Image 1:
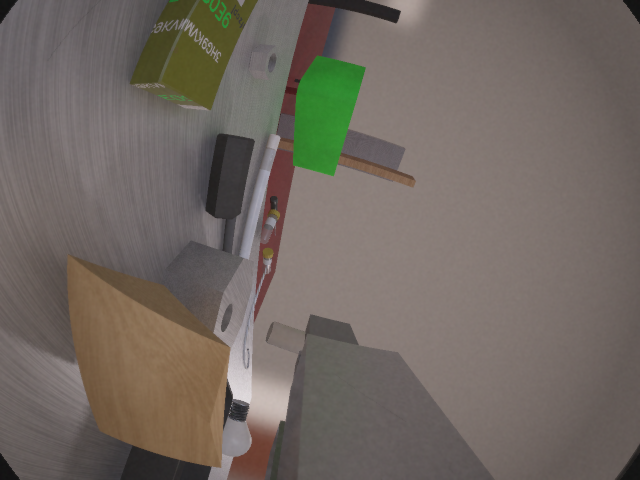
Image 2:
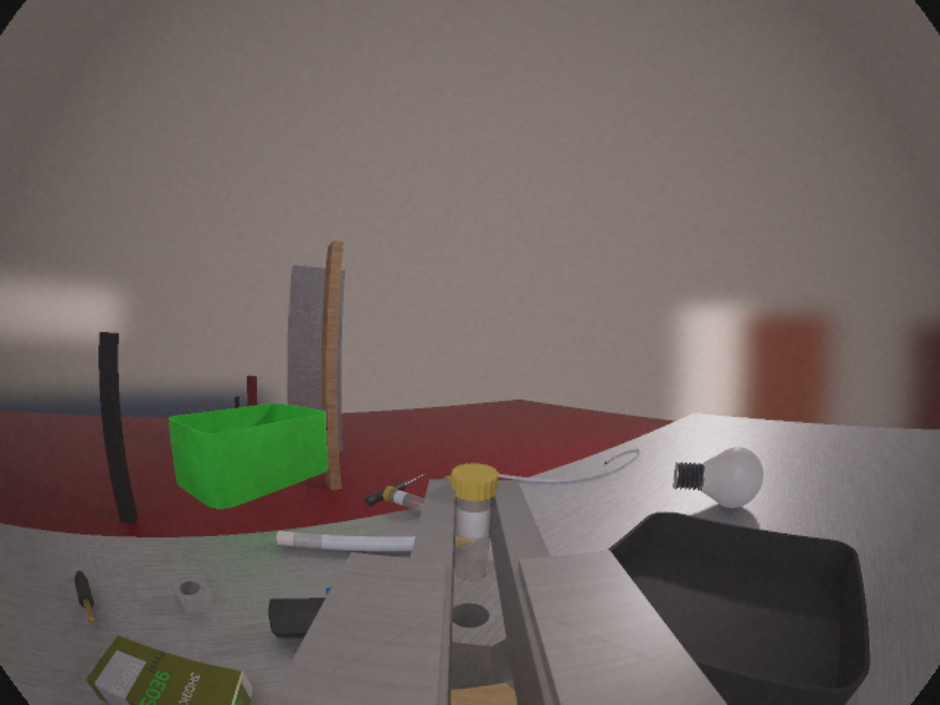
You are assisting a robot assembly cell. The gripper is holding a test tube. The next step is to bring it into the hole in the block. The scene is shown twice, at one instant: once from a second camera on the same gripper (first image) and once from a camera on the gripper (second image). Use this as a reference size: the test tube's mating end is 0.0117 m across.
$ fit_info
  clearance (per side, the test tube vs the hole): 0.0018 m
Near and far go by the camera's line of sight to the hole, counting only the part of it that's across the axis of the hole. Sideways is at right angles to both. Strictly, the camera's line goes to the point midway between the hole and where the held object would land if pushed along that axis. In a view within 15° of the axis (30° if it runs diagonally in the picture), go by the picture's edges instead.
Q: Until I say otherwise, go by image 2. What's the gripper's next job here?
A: Tilt the test tube's back end 6° further from the camera, pivoting on its tip. Then push it straight in.
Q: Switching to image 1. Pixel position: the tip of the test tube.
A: (269, 331)
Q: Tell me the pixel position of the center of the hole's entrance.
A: (227, 317)
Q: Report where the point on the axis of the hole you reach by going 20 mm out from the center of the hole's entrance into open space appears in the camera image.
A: (265, 330)
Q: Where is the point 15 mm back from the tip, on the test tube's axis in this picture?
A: (299, 341)
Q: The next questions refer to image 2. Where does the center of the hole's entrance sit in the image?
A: (469, 615)
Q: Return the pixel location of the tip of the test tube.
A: (470, 571)
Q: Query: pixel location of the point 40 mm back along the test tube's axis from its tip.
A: (474, 477)
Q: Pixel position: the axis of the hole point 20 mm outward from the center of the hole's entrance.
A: (470, 576)
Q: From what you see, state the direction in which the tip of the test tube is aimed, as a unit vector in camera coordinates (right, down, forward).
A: [-0.03, 0.99, 0.11]
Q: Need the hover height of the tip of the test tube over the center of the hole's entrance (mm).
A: 22 mm
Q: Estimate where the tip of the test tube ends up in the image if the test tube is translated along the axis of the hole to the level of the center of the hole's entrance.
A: (469, 614)
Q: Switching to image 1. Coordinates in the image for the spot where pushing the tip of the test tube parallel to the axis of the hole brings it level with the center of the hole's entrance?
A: (227, 317)
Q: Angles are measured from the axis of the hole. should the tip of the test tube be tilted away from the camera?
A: no
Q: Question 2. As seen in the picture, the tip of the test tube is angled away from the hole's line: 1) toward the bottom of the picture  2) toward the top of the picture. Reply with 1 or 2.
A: 2
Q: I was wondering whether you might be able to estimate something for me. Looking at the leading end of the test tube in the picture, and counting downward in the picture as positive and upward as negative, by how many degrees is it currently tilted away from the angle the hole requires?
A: -3°
